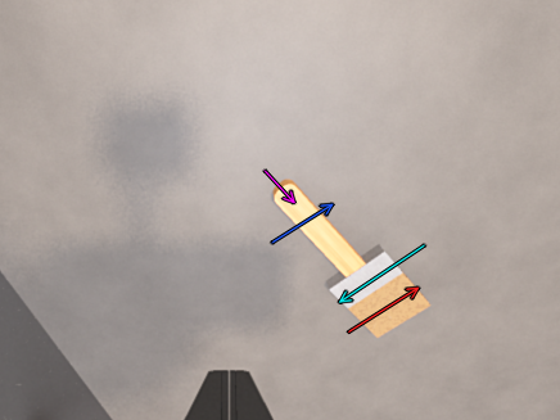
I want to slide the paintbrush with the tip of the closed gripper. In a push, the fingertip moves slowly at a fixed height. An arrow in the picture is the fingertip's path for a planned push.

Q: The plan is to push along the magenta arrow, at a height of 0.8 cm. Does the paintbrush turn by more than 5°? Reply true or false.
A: false
